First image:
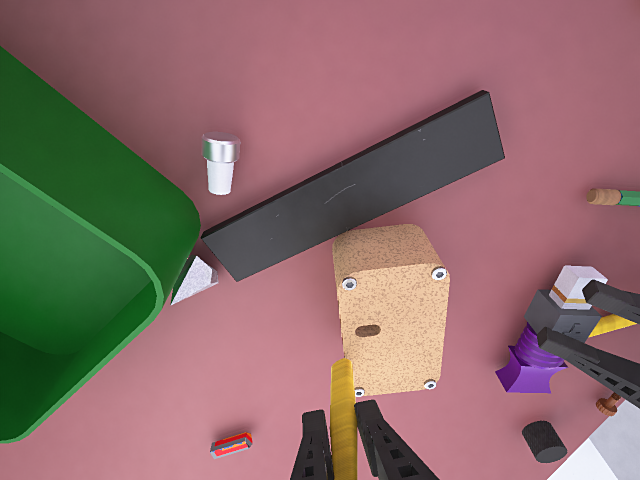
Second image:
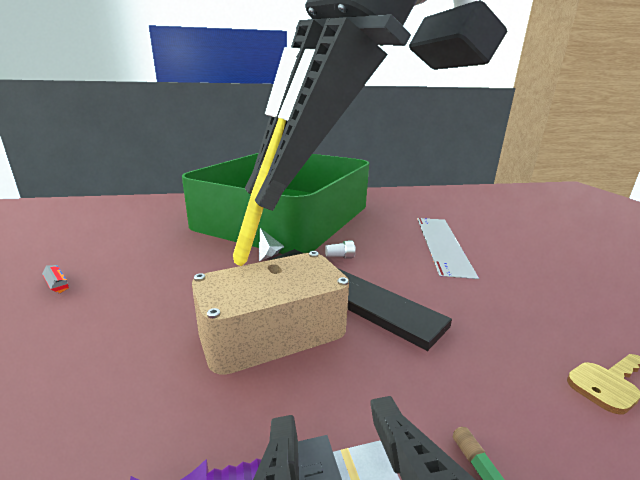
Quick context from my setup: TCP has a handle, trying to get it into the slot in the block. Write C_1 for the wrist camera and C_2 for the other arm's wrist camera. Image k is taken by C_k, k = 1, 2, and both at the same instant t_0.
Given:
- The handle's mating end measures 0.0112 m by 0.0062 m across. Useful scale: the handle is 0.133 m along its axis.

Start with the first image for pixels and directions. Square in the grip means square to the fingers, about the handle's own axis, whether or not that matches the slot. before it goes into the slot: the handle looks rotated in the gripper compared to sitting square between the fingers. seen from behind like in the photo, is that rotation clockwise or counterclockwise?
counterclockwise

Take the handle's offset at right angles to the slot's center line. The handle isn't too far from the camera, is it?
Yes, it is.

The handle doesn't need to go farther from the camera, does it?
No, it doesn't.

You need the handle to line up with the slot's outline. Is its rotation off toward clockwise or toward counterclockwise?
It's off toward counterclockwise.

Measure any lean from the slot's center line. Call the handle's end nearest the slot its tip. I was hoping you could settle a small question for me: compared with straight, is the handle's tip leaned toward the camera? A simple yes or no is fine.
No

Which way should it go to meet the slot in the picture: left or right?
Right
